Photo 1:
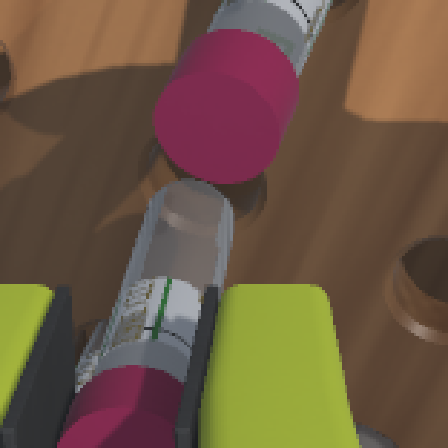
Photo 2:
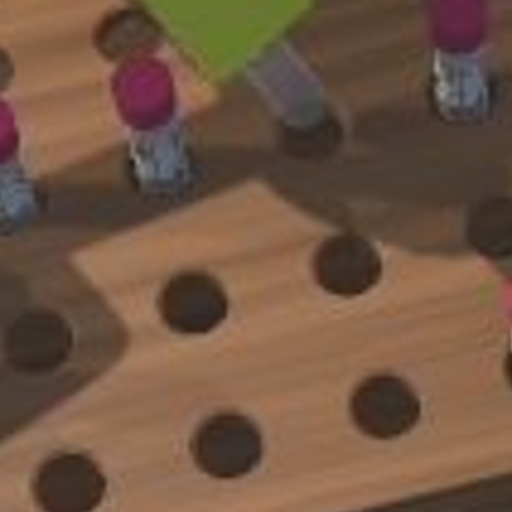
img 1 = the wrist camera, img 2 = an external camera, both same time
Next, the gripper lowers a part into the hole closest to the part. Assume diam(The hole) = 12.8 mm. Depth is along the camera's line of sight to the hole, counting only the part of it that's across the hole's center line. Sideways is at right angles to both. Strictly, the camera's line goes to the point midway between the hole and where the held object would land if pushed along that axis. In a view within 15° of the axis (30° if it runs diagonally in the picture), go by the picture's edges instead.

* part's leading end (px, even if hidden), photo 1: (190,218)

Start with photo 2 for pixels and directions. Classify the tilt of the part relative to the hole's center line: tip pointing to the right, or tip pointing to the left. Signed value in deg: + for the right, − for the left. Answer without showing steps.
16.9

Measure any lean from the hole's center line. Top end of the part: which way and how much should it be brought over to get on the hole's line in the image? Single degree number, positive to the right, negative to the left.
16.9°
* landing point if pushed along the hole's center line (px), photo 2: (309,126)
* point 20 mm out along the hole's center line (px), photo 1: (152,285)
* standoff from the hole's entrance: 7.8 mm

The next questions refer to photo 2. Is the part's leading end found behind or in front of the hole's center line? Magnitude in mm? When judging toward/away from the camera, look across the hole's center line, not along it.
0.6 mm behind
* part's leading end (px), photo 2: (306,107)
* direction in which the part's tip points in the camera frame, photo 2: [0.31, 0.45, 0.84]
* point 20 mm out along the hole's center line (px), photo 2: (305,78)
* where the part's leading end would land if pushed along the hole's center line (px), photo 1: (209,180)
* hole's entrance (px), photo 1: (202,181)
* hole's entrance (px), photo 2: (312,128)
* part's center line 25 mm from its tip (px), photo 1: (167,307)

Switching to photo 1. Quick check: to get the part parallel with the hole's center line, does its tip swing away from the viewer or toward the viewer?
toward

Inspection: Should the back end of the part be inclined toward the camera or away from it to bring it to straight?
The back end should be inclined 16.7° away from the camera.
